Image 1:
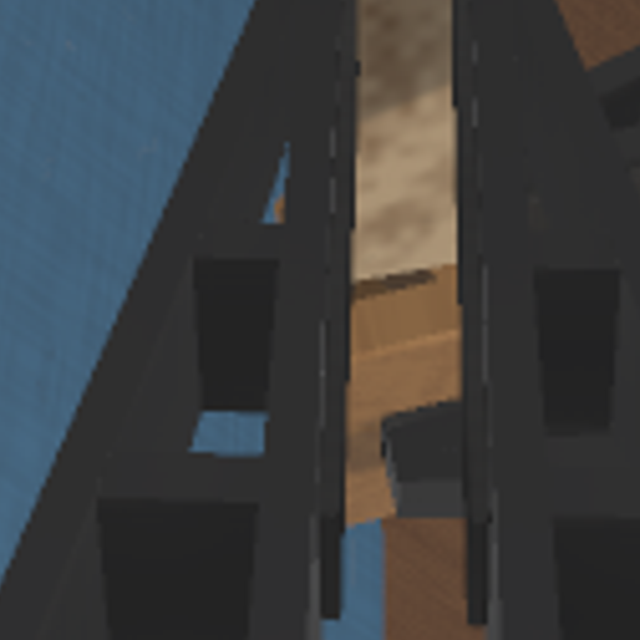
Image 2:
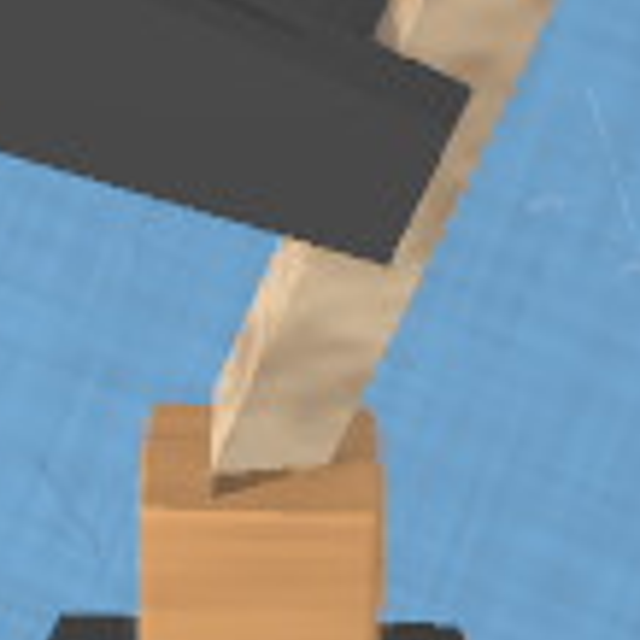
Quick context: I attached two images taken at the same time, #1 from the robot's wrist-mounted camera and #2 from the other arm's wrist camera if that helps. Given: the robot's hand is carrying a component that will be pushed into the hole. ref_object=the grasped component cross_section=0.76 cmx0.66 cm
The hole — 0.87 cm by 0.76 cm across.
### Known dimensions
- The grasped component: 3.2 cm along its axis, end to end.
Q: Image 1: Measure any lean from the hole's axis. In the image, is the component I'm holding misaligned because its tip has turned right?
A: No

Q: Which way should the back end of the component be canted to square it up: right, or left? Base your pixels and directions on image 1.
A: It should be canted left.

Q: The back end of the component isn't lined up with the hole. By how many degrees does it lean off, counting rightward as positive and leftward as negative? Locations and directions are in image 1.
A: +4°

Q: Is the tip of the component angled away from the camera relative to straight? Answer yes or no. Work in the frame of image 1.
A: no

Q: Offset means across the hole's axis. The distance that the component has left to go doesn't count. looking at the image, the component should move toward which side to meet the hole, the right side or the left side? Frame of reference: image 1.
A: the left side

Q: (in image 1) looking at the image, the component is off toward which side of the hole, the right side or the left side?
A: the right side
